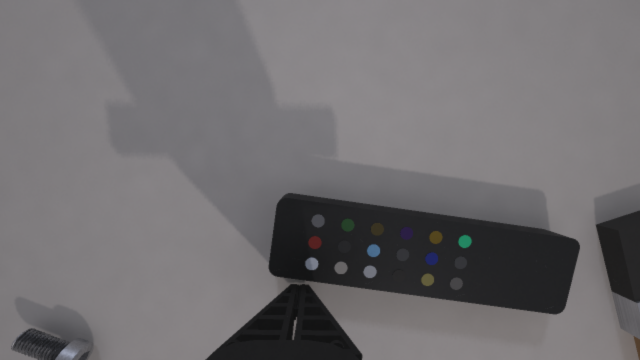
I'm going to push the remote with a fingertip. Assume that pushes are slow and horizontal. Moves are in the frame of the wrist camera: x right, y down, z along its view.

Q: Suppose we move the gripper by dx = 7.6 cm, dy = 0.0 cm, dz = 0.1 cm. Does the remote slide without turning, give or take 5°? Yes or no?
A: Yes

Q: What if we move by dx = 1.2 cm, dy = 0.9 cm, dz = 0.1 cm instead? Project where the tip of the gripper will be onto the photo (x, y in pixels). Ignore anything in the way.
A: (319, 304)
